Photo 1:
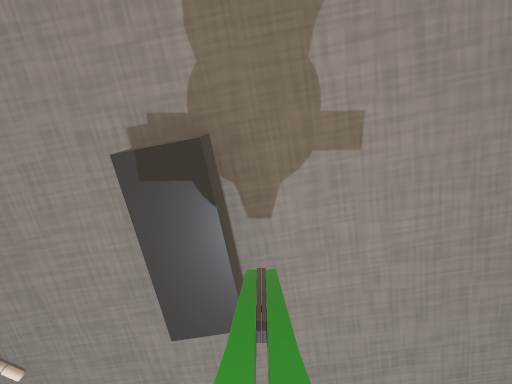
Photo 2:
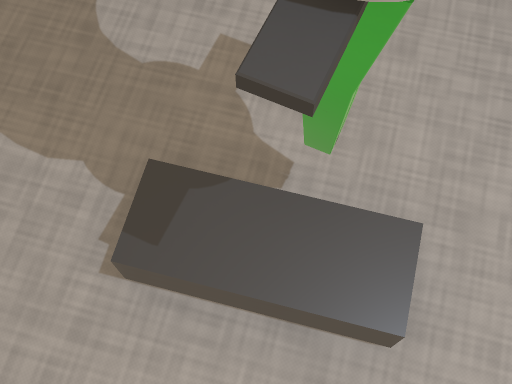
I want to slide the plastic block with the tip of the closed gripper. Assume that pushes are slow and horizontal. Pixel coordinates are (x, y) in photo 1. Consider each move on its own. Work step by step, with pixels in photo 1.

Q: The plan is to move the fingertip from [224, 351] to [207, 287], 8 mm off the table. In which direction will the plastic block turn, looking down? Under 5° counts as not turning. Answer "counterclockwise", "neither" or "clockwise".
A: Center of mass: [189, 240]
Looking along the push, its line passes 1 mm right of the center of mass.
That leaves almost no lever to turn it.
Answer: neither

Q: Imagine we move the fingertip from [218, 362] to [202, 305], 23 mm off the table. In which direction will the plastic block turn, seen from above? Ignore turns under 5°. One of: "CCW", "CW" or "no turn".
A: Center of mass: [189, 240]
The line of the push goes through the center of mass.
That leaves almost no lever to turn it.
Answer: no turn

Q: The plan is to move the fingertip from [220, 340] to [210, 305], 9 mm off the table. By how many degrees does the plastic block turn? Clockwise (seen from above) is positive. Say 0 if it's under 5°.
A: Center of mass: [189, 240]
The line of the push goes through the center of mass.
That leaves almost no lever to turn it.
Answer: 0
